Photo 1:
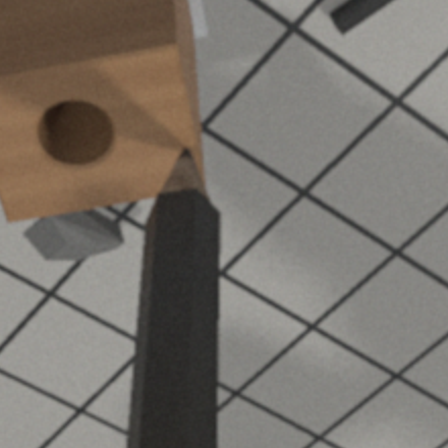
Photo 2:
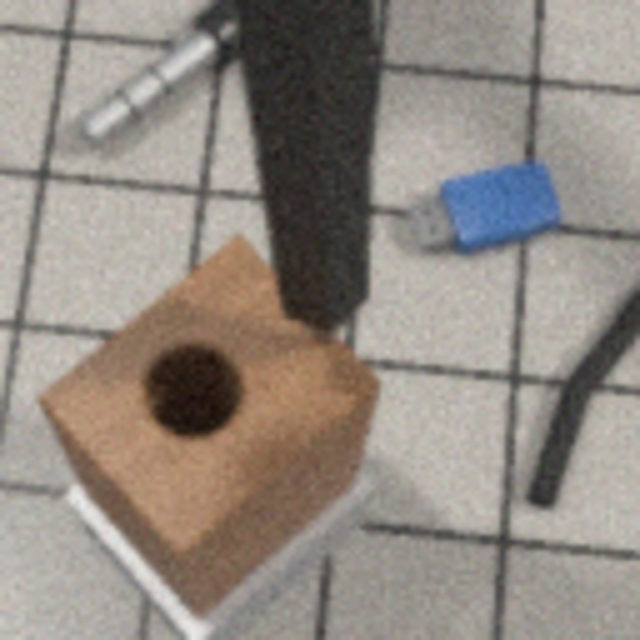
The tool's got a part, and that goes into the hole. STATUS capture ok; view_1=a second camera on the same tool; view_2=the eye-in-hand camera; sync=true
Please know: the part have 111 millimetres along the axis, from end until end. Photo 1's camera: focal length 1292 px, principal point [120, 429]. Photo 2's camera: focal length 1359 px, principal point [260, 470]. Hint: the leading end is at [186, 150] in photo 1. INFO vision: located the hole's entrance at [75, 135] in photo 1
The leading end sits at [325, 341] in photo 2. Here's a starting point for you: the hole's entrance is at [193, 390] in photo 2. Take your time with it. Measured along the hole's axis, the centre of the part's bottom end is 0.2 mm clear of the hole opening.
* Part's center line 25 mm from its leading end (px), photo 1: [181, 253]
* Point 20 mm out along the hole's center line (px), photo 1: [72, 220]
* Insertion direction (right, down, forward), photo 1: [0.00, -0.73, 0.68]
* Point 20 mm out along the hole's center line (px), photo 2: [183, 328]
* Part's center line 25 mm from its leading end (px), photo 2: [319, 254]
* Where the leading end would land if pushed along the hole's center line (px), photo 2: [325, 341]
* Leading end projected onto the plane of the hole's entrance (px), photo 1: [186, 149]
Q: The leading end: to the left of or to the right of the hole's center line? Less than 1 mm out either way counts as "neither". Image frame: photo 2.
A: Right
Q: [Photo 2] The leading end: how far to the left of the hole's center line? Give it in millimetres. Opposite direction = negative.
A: -15.5
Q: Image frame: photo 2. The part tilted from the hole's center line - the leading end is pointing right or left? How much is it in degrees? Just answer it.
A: 4 deg right
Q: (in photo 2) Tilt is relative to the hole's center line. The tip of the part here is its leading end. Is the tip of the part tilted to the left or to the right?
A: The tip is tilted to the right.
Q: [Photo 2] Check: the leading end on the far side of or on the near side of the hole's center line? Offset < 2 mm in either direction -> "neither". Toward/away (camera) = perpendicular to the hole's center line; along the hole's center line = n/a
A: Far side
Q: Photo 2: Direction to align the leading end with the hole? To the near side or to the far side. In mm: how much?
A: 6.0 mm to the near side
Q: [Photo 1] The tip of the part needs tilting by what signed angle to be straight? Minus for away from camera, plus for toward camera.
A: +2°
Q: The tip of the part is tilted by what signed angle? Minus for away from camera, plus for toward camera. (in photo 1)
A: -2°
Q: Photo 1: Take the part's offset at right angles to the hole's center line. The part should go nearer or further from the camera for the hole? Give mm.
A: Nearer, 2.8 mm.
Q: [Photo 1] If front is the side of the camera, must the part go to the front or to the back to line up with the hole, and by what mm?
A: To the front, 2.8 mm.
